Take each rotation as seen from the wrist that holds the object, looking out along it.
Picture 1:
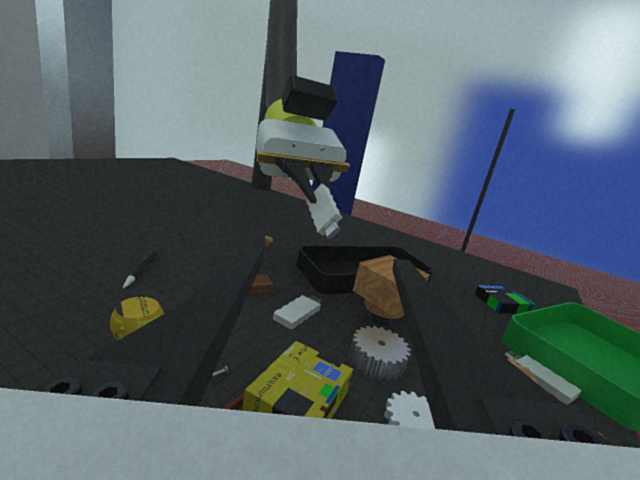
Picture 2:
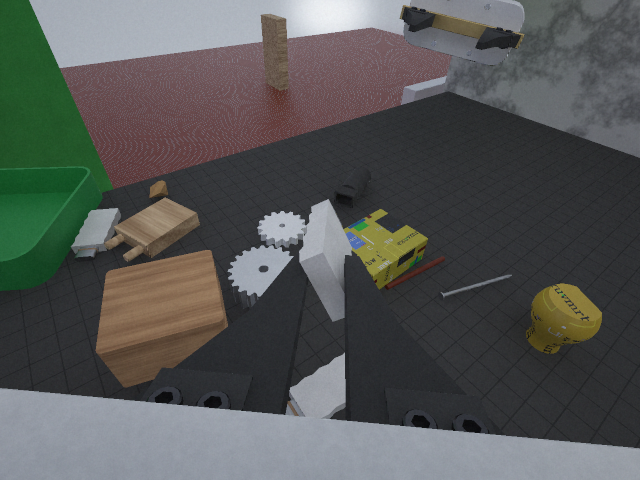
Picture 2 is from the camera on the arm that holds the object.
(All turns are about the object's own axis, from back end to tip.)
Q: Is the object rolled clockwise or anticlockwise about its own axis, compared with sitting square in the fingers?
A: anticlockwise
